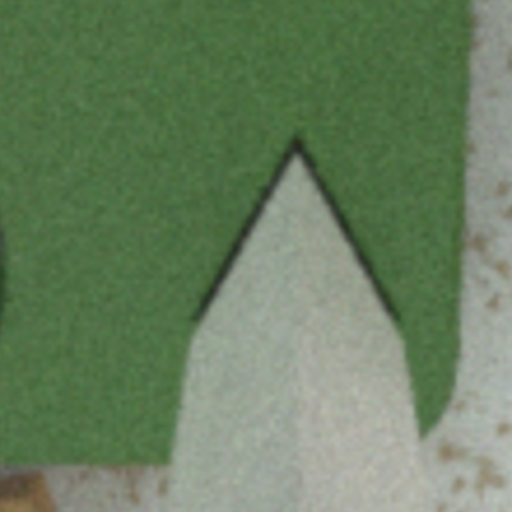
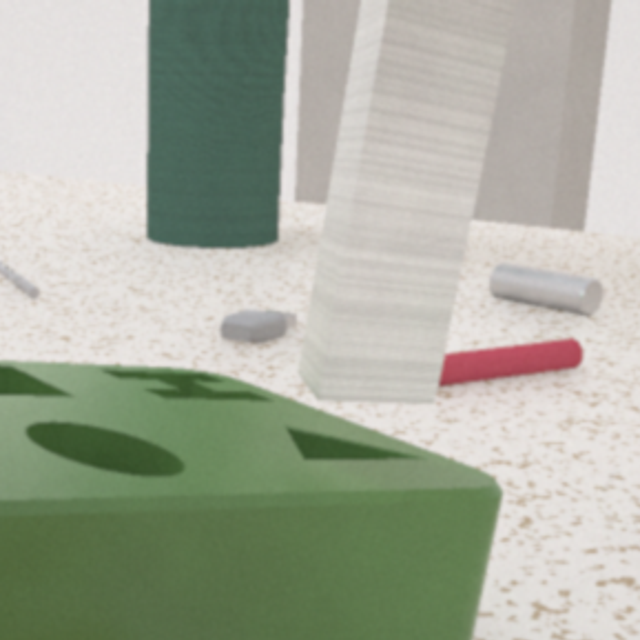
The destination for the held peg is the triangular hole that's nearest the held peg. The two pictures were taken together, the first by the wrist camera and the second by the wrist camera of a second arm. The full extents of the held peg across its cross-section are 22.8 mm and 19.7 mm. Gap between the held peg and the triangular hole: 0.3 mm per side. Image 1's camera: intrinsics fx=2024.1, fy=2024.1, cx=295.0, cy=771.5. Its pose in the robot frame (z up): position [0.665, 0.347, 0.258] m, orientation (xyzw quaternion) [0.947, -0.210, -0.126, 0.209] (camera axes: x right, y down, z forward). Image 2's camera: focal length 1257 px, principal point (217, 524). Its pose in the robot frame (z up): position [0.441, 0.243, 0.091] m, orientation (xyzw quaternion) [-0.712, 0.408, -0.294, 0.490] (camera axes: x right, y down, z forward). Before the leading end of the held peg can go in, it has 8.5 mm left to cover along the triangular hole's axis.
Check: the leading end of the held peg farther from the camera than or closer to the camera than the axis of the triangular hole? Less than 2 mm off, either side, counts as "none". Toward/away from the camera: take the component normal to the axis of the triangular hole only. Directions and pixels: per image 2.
none

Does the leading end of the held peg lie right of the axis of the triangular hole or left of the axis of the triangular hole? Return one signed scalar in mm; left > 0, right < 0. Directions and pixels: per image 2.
-0.2

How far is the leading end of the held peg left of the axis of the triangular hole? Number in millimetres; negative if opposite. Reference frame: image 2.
-0.2

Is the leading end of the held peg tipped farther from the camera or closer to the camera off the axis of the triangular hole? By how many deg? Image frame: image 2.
0°
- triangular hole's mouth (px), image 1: (296, 260)
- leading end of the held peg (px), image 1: (296, 280)
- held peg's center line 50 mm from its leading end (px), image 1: (297, 426)
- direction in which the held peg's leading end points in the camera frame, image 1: [0.00, -0.46, 0.89]
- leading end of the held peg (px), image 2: (349, 392)
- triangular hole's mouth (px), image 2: (339, 447)
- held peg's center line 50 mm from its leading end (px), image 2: (414, 42)
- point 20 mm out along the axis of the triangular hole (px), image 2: (362, 316)
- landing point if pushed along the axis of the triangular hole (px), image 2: (340, 447)
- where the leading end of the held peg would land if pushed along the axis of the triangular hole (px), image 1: (296, 262)
